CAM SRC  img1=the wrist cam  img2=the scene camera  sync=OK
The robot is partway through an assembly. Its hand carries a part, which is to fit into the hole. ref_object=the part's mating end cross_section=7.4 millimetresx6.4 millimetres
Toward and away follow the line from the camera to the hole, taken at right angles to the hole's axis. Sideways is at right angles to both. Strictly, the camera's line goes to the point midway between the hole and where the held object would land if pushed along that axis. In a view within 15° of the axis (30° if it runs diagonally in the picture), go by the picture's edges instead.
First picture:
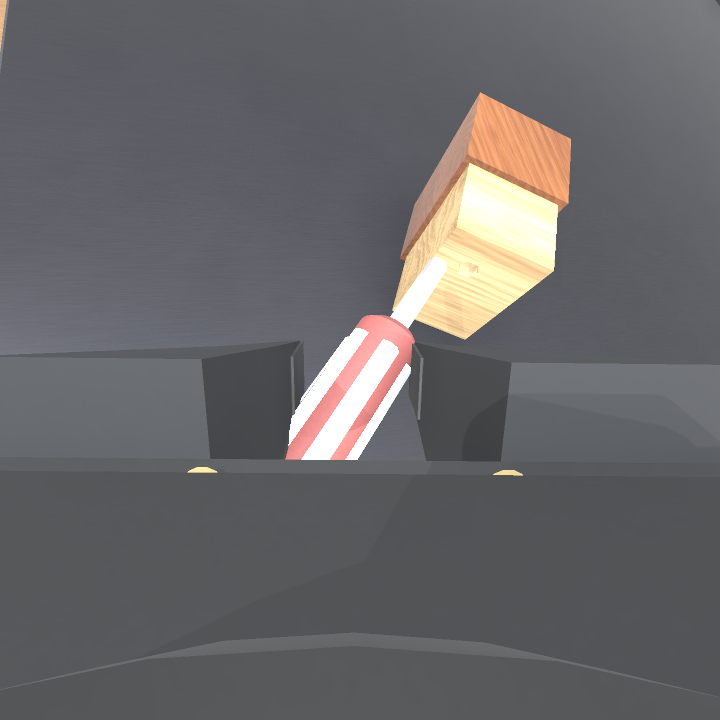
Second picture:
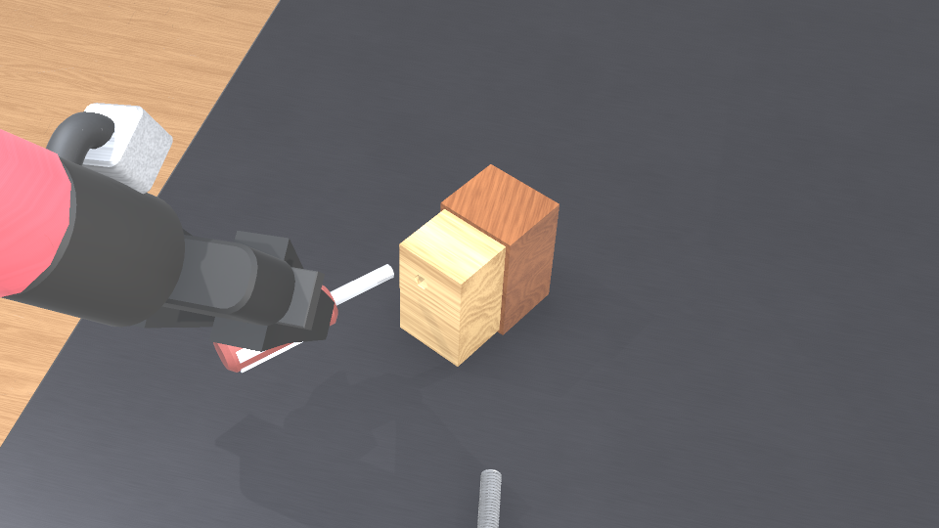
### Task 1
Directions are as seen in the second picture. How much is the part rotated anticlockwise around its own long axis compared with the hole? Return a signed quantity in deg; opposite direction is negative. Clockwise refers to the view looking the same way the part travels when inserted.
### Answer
16
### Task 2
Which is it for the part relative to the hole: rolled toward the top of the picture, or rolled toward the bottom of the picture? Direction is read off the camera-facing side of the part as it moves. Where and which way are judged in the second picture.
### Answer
Up
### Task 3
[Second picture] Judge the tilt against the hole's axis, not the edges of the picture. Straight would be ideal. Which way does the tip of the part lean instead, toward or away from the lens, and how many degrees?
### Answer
Toward the lens, 12°
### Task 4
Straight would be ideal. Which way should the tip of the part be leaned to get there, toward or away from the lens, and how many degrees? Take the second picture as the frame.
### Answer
Away from the lens, 12°
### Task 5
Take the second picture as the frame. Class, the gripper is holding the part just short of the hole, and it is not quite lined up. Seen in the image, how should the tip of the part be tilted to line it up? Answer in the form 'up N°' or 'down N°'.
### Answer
up 12°
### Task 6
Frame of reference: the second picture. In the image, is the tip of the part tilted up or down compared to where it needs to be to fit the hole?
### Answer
down
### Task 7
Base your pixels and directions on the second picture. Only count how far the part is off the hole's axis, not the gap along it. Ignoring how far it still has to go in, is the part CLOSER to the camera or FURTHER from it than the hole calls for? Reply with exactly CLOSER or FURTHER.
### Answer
FURTHER
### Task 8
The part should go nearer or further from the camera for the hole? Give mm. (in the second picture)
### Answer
Nearer, 3.5 mm.
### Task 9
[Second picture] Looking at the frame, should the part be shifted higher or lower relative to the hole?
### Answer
Lower
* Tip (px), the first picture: [438, 263]
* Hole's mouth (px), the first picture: [467, 269]
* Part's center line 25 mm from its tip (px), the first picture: [406, 311]
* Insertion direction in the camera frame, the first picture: [0.25, -0.87, 0.43]
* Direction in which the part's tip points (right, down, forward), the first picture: [0.52, -0.76, 0.39]
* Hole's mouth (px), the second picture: [421, 282]
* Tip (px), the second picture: [391, 270]
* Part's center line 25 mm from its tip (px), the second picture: [347, 291]
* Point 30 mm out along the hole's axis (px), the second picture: [379, 315]
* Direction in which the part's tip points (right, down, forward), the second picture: [0.84, -0.42, 0.35]
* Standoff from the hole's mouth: 7.1 mm
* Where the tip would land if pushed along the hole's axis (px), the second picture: [400, 262]
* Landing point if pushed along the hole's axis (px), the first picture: [442, 249]
